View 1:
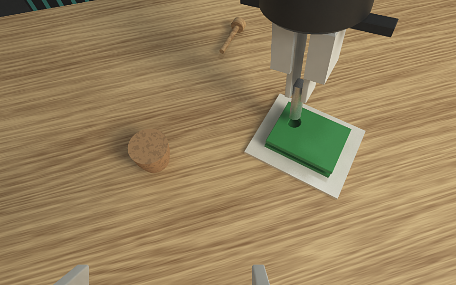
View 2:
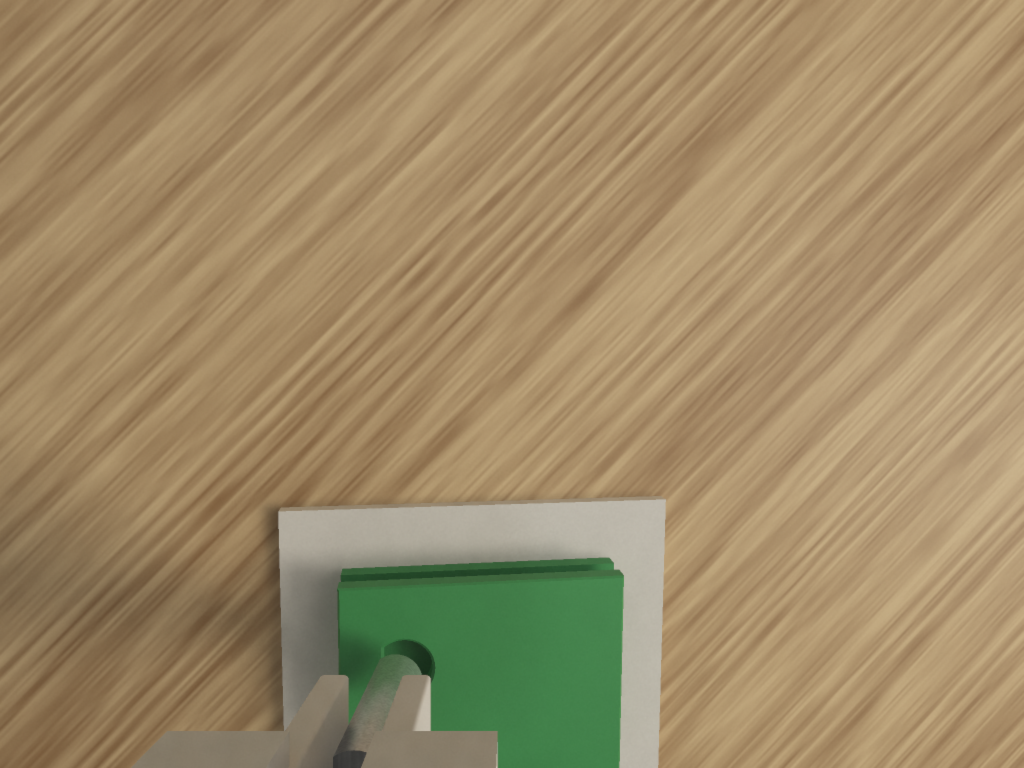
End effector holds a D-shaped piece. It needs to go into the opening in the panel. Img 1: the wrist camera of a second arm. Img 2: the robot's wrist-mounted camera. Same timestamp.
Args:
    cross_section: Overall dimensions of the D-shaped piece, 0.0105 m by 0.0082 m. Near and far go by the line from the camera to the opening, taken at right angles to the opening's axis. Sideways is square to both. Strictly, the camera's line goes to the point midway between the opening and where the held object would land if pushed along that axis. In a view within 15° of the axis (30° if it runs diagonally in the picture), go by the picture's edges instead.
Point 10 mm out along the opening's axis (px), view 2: [402, 695]
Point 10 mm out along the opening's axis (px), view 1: [296, 114]
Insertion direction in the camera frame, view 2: [-0.14, -0.10, 0.99]
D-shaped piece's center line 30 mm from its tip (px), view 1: [298, 89]
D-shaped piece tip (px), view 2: [395, 681]
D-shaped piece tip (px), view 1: [294, 115]

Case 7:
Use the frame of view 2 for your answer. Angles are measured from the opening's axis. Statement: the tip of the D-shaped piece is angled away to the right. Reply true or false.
true

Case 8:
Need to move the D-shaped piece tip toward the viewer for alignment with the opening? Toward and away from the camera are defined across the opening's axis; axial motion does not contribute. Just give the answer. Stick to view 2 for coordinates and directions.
No

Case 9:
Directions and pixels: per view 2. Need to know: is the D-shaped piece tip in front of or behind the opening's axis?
In front
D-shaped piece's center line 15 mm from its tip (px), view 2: [381, 717]

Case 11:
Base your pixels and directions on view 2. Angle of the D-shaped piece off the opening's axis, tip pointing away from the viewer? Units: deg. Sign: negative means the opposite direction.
5.4
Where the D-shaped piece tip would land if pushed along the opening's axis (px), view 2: [396, 664]
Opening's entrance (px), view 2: [402, 669]
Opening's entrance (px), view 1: [293, 121]
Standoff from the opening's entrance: 6.8 mm
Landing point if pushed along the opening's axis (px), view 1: [292, 119]

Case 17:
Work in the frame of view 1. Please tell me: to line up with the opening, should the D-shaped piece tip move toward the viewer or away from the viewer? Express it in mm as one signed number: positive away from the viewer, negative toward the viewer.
-1.4

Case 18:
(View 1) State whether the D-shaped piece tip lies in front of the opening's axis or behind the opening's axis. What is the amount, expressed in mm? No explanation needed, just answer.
Behind, 1.4 mm
